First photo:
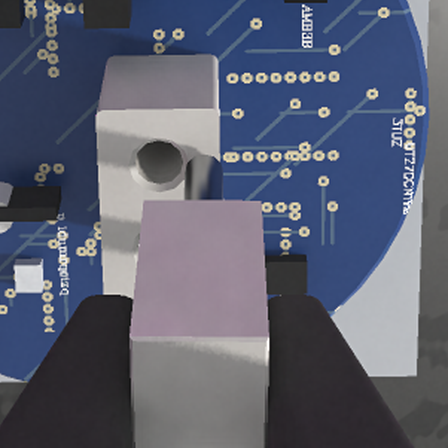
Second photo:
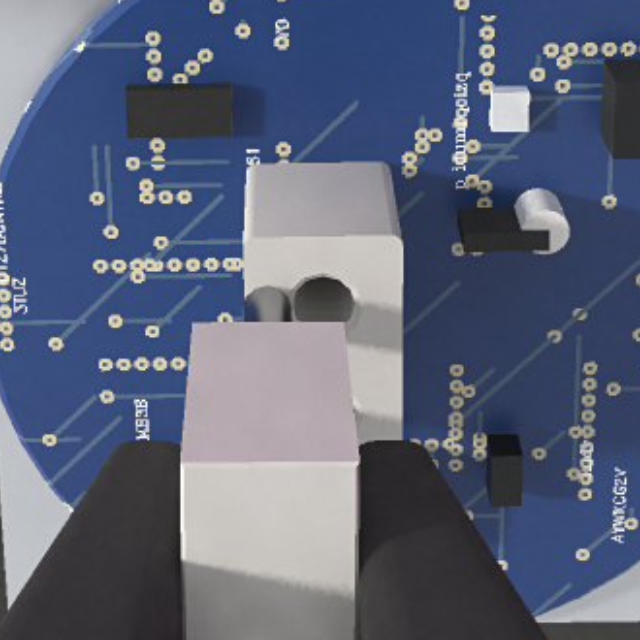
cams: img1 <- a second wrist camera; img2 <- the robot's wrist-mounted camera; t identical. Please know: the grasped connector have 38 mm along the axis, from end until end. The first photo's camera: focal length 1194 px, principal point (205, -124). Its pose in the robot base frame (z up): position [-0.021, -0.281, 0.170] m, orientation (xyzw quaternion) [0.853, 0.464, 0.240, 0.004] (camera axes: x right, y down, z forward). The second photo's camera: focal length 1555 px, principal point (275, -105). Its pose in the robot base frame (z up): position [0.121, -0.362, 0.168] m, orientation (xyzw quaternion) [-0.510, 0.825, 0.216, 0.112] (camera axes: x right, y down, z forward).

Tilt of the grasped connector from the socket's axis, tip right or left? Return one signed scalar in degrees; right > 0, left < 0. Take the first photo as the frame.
0

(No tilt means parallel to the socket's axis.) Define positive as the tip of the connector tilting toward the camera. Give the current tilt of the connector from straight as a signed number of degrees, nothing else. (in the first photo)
4

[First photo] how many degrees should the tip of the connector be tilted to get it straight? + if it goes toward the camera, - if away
-4°

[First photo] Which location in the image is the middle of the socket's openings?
(160, 207)

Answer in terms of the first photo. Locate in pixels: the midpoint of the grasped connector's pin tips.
(204, 212)

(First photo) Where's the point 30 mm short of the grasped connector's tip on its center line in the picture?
(200, 384)

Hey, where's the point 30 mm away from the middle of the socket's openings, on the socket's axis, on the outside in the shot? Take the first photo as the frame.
(149, 361)

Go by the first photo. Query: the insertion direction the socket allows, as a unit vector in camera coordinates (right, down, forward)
[0.00, -0.26, 0.97]

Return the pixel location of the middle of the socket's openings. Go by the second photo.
(324, 363)

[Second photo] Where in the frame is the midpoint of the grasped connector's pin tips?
(267, 365)

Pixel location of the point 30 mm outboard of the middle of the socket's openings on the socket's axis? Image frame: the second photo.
(335, 570)

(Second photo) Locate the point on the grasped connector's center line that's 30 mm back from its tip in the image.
(269, 552)

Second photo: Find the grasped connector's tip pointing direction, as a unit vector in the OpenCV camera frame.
[-0.01, -0.19, 0.98]

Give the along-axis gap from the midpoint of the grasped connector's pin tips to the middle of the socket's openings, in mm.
1 mm

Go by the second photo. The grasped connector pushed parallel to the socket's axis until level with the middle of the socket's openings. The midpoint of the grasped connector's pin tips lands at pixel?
(267, 361)

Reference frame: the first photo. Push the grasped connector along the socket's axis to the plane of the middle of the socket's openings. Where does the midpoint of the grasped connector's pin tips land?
(204, 209)

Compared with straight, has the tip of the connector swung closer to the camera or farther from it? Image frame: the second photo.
farther

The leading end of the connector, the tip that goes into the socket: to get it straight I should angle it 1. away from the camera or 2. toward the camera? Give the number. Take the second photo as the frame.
2
